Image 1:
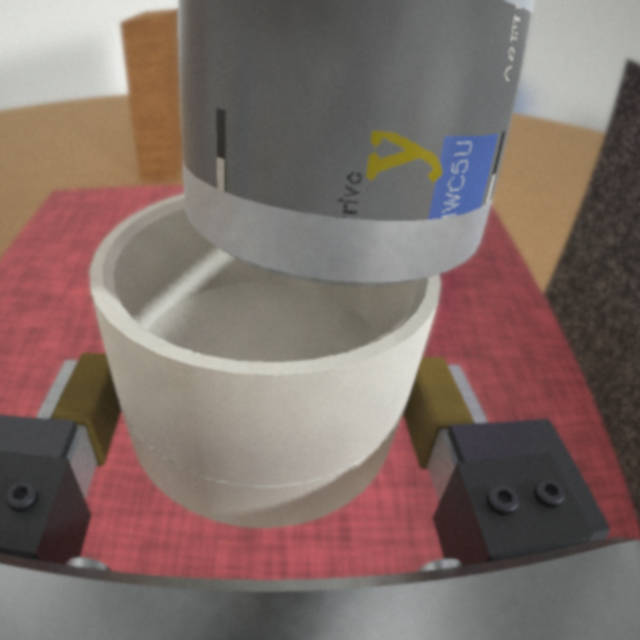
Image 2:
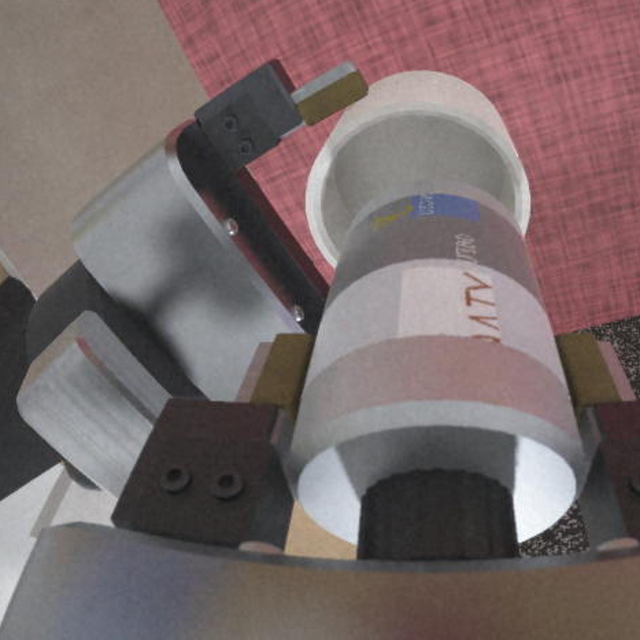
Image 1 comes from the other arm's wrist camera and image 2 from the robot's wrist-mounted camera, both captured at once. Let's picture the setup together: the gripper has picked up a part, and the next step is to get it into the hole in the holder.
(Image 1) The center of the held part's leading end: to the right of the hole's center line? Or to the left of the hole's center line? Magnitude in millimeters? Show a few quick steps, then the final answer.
Leading end at [334, 212], hole at [266, 249]
Gap along the axis ≈ 7.1 mm
Pushed straight in, it lands at [329, 252]
Its miss has a component of 63.5 px to the right
Scale that way ≈ 6.33 px/mm
Offset = 63.5 / 6.33 = 10.0 mm
So: Right, 10.0 mm
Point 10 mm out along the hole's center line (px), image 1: [267, 191]
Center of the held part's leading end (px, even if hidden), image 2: [434, 259]
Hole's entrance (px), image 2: [417, 212]
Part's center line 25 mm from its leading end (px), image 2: [434, 328]
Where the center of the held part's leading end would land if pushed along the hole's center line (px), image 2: [434, 244]

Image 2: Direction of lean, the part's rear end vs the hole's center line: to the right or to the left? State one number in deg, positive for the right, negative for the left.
0
